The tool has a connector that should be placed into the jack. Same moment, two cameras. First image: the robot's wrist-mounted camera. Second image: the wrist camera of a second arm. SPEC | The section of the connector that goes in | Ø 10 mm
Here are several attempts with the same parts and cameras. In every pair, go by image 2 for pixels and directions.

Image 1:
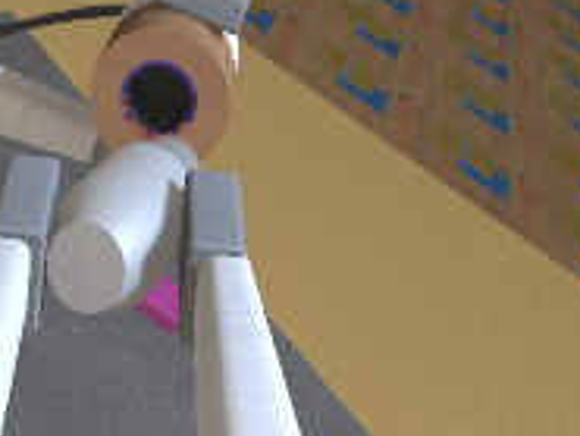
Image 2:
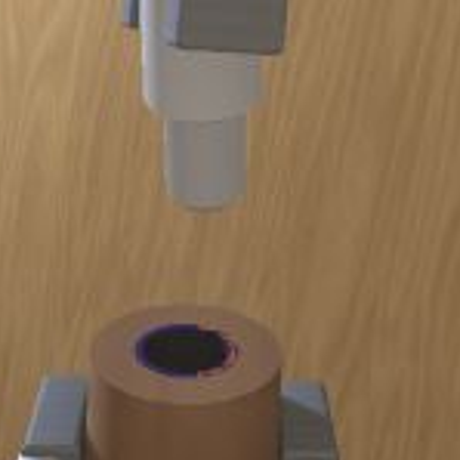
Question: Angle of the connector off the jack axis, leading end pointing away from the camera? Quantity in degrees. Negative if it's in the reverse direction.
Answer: 11
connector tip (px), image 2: (206, 196)
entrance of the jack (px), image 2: (186, 349)
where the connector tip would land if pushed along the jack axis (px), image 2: (200, 330)
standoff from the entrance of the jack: 17.1 mm

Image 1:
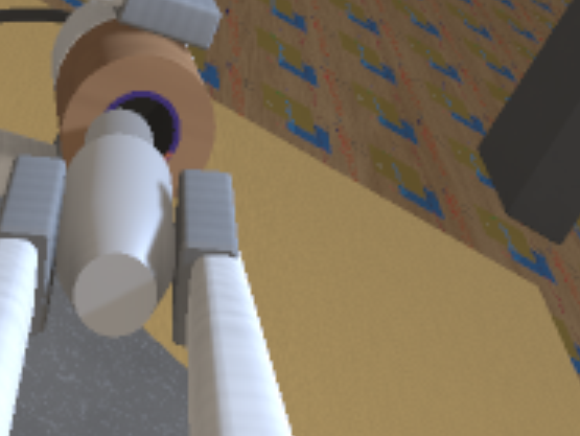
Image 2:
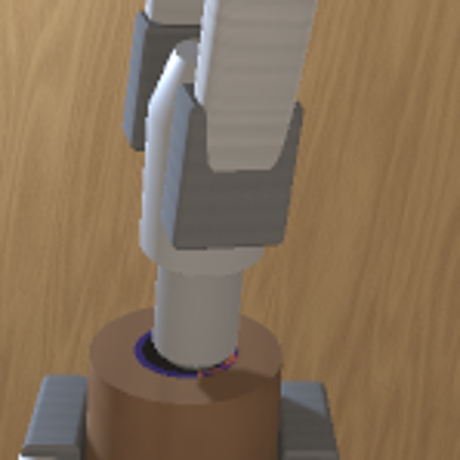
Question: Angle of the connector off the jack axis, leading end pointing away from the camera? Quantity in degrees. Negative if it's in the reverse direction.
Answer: 7
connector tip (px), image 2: (194, 350)
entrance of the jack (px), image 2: (186, 349)
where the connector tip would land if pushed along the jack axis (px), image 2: (194, 363)
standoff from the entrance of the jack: 1.5 mm

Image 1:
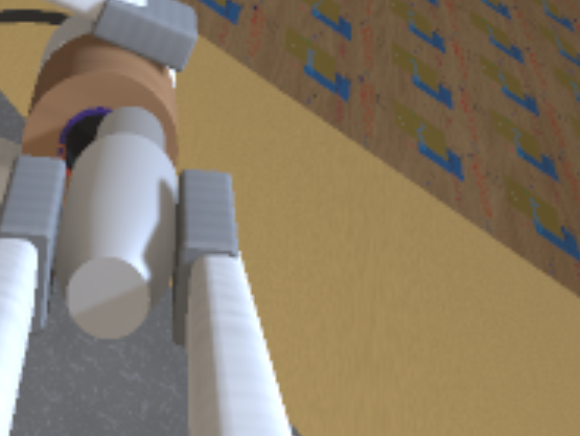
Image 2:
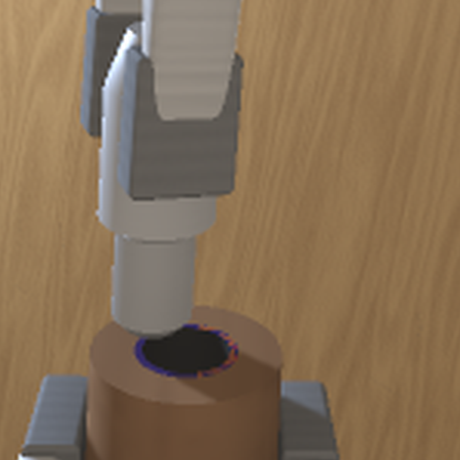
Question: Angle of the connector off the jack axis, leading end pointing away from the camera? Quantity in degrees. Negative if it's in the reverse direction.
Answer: 3
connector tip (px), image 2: (151, 322)
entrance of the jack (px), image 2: (186, 349)
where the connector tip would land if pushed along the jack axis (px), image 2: (150, 335)
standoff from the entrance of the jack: 1.6 mm

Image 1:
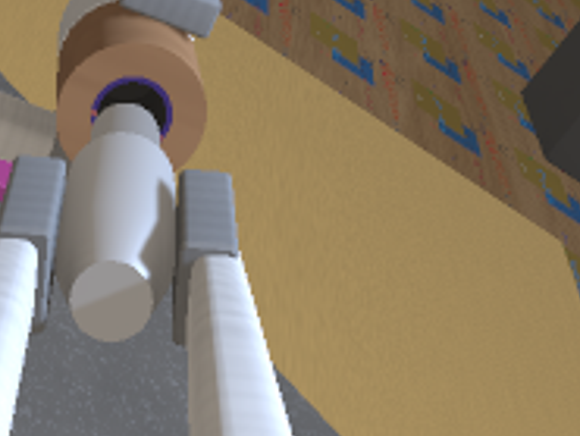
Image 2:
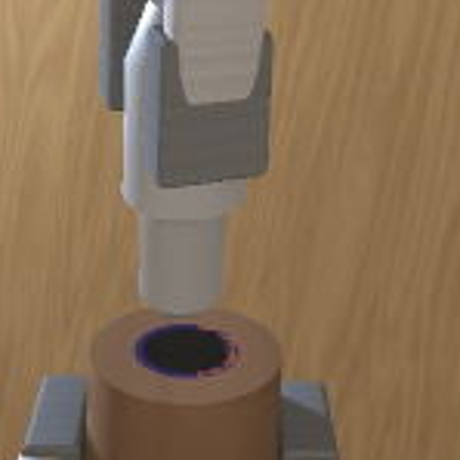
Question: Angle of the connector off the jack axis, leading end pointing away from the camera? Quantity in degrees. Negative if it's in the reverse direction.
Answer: 6
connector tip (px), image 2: (180, 301)
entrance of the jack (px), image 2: (186, 349)
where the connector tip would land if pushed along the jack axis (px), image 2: (178, 357)
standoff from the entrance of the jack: 6.8 mm

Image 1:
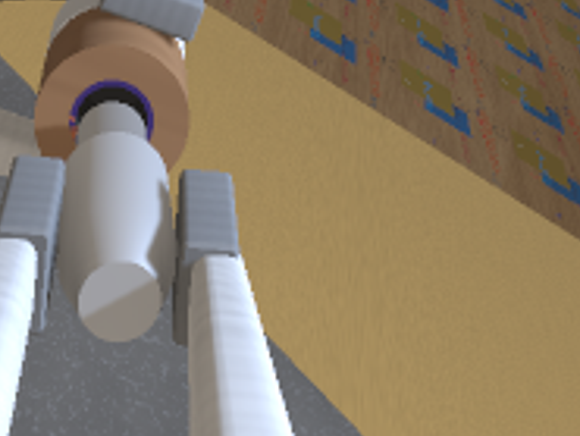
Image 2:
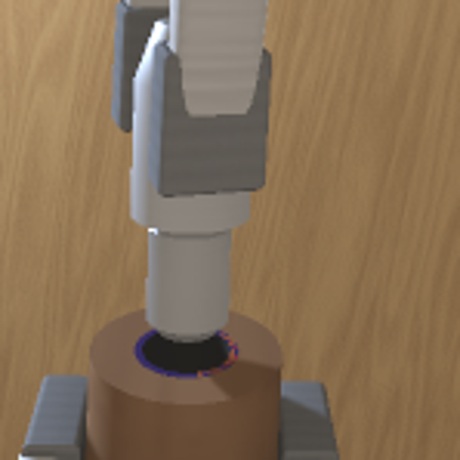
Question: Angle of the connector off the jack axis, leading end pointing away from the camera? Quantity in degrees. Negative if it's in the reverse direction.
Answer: -3
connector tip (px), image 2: (187, 329)
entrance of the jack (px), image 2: (186, 349)
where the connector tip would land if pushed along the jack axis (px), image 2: (186, 349)
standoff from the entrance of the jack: 2.6 mm
